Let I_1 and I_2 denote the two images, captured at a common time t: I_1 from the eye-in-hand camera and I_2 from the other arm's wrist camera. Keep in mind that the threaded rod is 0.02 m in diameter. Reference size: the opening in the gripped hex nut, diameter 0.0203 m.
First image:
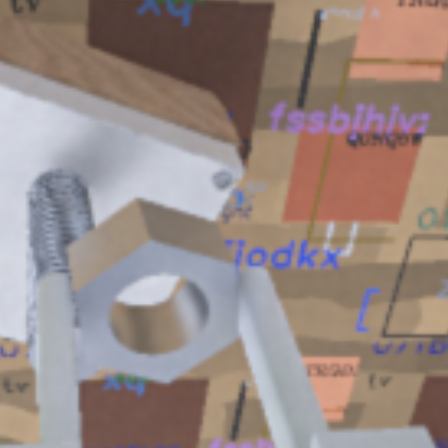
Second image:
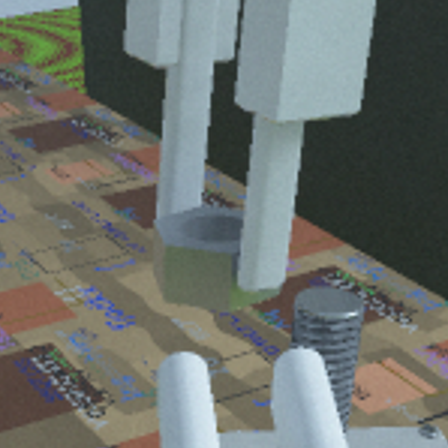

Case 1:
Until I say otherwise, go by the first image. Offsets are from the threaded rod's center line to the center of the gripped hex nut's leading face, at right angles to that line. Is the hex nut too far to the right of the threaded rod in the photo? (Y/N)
Y
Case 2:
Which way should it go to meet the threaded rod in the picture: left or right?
Left
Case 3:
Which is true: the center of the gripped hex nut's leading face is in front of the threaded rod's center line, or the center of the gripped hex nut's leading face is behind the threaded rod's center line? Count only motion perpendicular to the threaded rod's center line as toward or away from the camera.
In front
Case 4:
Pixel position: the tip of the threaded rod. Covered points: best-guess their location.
(69, 355)
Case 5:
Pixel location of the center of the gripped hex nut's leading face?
(145, 268)
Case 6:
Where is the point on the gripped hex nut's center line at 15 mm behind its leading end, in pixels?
(157, 310)
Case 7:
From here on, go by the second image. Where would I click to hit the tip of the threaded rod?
(330, 300)
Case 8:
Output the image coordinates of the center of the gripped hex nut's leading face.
(215, 285)
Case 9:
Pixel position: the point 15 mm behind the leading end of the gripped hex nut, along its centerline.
(216, 235)
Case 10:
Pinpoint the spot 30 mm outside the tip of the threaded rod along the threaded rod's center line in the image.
(343, 199)
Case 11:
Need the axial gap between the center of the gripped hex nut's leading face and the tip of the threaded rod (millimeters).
2.8 mm
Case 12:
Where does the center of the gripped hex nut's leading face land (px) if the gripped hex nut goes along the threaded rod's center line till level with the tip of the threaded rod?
(214, 294)
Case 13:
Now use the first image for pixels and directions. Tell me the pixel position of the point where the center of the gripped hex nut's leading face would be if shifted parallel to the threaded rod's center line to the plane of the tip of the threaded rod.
(144, 261)
